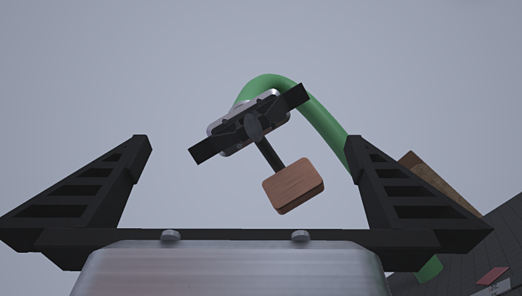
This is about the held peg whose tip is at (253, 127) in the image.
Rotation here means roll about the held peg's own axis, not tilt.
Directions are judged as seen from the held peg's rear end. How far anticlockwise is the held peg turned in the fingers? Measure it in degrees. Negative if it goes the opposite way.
8
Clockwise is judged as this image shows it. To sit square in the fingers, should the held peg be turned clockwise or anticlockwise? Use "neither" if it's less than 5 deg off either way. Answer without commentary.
Anticlockwise
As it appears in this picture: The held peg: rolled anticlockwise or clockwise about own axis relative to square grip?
Clockwise
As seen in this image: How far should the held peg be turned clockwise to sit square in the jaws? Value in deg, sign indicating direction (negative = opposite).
-8
